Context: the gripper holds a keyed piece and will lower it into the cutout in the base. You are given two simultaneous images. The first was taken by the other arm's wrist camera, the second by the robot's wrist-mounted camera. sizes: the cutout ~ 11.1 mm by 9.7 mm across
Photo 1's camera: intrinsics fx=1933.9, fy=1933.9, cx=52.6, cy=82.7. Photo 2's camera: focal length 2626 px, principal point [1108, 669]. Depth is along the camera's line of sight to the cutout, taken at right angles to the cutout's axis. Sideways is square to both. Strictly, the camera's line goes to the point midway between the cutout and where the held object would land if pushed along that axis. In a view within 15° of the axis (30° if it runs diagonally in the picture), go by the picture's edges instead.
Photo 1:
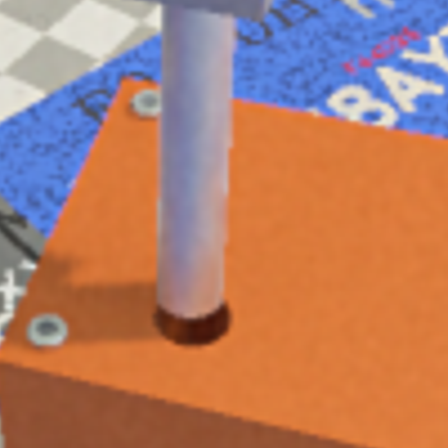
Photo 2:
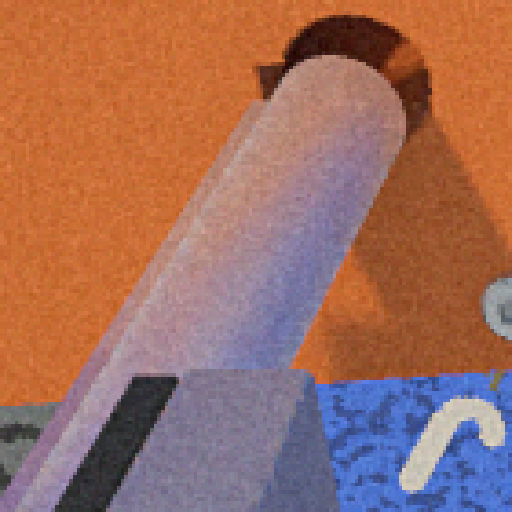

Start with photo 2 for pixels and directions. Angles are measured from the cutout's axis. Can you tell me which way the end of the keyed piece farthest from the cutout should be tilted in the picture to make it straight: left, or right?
Right
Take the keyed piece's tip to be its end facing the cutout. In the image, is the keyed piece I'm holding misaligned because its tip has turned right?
Yes
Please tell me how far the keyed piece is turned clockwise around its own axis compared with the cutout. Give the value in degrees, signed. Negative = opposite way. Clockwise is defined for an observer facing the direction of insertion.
1
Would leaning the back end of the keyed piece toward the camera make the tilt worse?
No
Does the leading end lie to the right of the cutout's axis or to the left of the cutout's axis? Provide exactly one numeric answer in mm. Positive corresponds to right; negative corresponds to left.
-0.4
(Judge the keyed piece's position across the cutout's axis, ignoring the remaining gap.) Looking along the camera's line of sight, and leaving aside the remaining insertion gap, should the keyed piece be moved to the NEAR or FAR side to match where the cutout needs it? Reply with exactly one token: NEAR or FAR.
NEAR
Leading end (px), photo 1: [189, 294]
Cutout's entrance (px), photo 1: [192, 316]
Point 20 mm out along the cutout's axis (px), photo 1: [192, 208]
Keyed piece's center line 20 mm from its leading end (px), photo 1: [193, 171]
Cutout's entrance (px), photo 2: [356, 86]
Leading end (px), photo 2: [340, 115]
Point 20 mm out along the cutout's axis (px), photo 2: [318, 218]
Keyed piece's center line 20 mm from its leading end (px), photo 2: [262, 255]
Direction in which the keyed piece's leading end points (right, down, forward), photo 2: [0.00, -0.59, 0.81]
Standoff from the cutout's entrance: 3.2 mm
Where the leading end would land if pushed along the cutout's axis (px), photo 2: [346, 96]
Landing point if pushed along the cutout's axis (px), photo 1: [189, 311]
